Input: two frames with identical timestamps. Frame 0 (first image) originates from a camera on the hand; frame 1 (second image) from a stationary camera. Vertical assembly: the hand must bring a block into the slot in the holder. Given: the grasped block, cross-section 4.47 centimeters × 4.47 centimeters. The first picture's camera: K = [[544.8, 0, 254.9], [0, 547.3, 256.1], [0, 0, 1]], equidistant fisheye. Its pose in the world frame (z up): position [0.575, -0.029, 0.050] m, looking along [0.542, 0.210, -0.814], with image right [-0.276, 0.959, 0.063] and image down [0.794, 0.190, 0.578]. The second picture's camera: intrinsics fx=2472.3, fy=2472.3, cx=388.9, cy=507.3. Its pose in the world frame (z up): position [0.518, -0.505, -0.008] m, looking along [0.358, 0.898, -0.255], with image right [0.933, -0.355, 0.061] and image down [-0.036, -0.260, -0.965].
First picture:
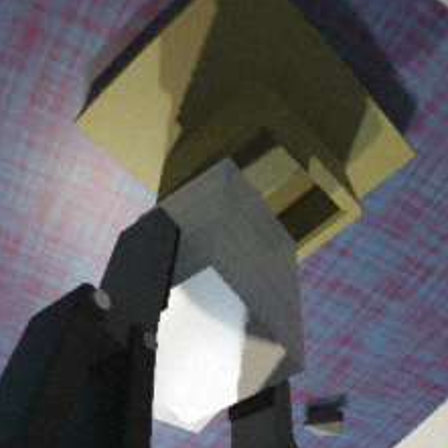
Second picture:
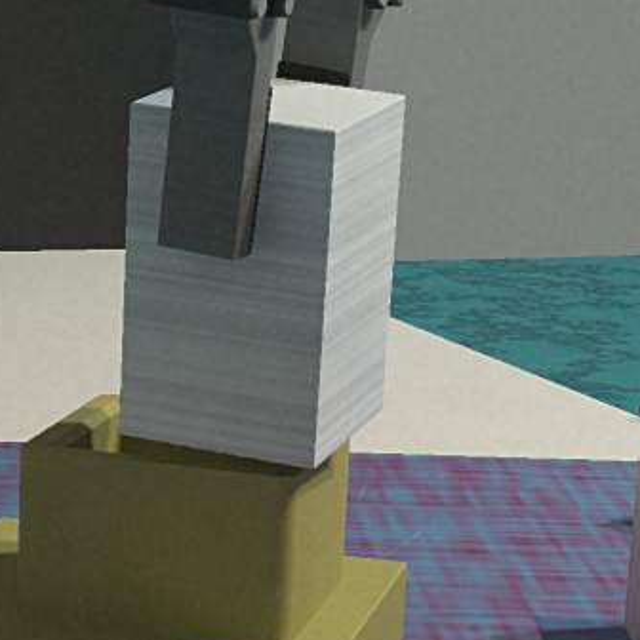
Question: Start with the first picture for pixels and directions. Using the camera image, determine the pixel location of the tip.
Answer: (217, 229)
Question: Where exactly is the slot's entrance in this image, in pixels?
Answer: (260, 210)
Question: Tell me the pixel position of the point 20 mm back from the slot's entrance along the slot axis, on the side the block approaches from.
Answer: (264, 237)
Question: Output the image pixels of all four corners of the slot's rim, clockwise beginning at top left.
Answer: (175, 209), (265, 131), (342, 211), (255, 277)
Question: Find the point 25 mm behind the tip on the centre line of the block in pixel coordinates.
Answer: (211, 264)
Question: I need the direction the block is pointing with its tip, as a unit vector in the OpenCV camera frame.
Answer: [0.02, -0.54, 0.84]
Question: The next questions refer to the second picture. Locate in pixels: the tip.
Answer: (253, 422)
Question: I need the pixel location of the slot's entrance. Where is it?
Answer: (192, 432)
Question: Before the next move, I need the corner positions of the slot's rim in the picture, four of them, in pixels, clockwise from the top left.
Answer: (57, 444), (122, 401), (317, 421), (269, 466)
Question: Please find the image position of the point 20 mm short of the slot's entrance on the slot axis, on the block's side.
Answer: (195, 345)
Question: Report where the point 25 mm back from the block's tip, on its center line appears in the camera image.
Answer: (259, 313)
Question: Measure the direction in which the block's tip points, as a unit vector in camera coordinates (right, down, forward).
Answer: [-0.07, 0.94, 0.35]
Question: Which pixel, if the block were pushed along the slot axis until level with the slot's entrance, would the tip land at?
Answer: (252, 447)
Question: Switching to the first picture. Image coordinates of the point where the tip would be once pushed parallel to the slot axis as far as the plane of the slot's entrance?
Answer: (216, 221)
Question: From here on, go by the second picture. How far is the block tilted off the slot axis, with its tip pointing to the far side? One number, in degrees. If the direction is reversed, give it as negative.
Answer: +6
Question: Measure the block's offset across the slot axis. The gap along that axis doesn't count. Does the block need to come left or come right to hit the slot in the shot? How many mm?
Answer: Left, 14 mm
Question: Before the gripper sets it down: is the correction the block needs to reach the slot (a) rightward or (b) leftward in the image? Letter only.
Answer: b
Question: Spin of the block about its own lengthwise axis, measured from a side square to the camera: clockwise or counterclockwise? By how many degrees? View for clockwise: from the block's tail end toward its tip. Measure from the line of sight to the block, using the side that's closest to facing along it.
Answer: 20° clockwise
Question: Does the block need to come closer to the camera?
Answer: No.
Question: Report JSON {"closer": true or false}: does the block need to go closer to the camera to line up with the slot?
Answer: {"closer": false}
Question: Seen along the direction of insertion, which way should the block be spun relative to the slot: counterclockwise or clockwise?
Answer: It should be spun counterclockwise.
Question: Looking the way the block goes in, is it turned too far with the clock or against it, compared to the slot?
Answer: With it
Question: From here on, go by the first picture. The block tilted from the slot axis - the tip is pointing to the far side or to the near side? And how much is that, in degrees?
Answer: 3° to the far side
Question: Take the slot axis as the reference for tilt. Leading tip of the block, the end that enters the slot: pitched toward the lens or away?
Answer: Away
